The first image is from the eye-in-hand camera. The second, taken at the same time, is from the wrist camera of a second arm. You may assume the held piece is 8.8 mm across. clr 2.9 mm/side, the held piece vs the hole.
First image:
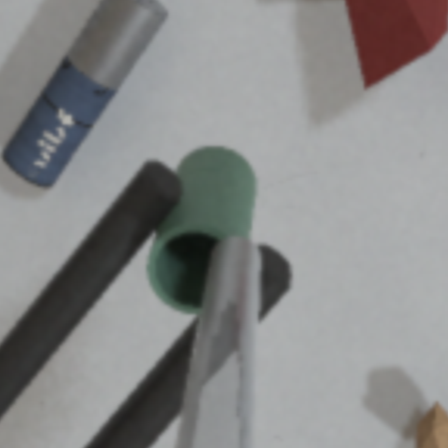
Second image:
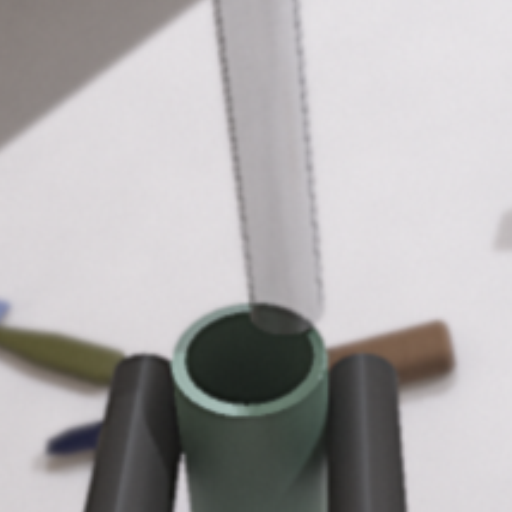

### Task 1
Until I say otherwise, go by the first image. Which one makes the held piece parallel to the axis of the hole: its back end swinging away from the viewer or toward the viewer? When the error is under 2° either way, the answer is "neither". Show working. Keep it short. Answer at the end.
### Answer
Leading end at (236, 260)
50 mm back along its center line: (227, 337)
If it were straight, that would be at (215, 387)
The difference has a component of 49.1 px toward the viewer
At about 6.24 px/mm, that's 49.1 / 6.24 = 7.9 mm
Its back end leans asin(7.9 / 50) = 9° that way, so its leading end points away from the viewer
Answer: Away
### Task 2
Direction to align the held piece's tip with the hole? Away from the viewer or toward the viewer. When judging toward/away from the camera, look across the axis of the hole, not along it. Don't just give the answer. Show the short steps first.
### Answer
The first image: leading end at (236, 260), hole at (195, 270)
The second image: leading end at (288, 311), hole at (249, 356)
Let g be the gap along the axis, d the offset away from the first image's camera, and s the offset to the right in the first image
s ≈ 6.6 mm
In the first image it looks -3.3 mm out along the axis: 0.38 g + 0.92 d - 0.03 s = -3.3
In the second image it looks 4.8 mm out along the axis: 0.7 g - 0.67 d + 0.27 s = 4.8
Solving: g = 0.8 mm, d = -3.7 mm
Answer: Away
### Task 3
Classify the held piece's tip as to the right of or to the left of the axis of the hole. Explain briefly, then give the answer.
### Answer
Leading end at (236, 260), hole at (195, 270)
Gap along the axis ≈ 0.8 mm
Pushed straight in, it lands at (236, 258)
Its miss has a component of 37.5 px to the right
Scale that way ≈ 5.65 px/mm
Offset = 37.5 / 5.65 = 6.6 mm
Answer: Right
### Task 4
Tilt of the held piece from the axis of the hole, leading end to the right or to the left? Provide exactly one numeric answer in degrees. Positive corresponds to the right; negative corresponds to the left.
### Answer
0
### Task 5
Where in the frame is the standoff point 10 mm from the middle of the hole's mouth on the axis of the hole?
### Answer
(190, 291)
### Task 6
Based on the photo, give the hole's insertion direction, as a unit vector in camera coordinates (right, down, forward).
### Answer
[0.01, -0.43, 0.90]
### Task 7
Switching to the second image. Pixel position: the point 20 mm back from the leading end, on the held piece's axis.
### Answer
(272, 158)
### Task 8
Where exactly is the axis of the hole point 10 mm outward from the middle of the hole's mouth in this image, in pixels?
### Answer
(245, 290)
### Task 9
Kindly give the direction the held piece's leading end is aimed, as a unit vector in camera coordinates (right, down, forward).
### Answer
[0.07, 0.86, 0.50]
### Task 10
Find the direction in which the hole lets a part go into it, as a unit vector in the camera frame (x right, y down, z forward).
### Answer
[0.00, 0.78, 0.62]
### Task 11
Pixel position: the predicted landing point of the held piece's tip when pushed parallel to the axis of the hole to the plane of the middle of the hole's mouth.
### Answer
(288, 316)
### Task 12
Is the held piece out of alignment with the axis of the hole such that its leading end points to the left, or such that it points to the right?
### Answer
Right
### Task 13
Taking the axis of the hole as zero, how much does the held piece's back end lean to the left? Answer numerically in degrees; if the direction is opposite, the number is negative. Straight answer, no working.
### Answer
3
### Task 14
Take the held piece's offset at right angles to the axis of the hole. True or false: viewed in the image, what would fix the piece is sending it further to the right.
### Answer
False
